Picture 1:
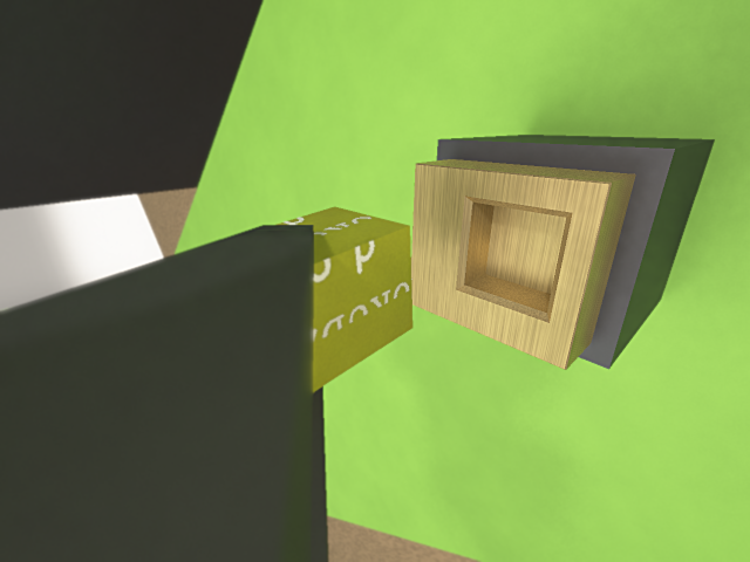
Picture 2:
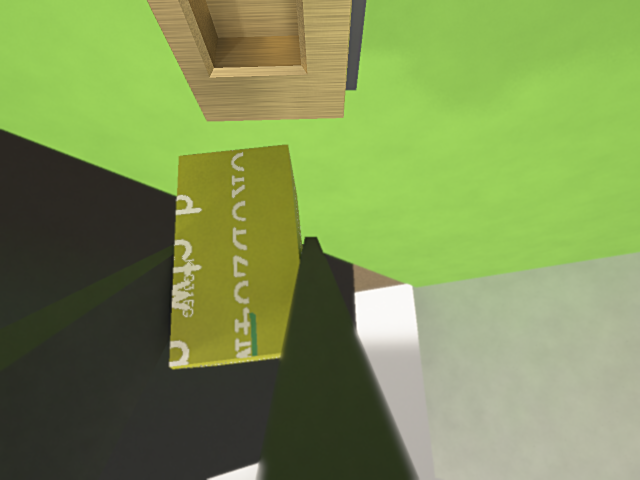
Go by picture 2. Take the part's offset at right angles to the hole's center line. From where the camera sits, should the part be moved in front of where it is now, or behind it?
in front
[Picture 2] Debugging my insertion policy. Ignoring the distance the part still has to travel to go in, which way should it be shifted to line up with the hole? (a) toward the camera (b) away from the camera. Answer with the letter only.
a
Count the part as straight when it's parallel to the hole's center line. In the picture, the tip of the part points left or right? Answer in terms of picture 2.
left
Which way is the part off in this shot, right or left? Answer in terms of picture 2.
It's off to the right.
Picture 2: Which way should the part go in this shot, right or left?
It should go left.
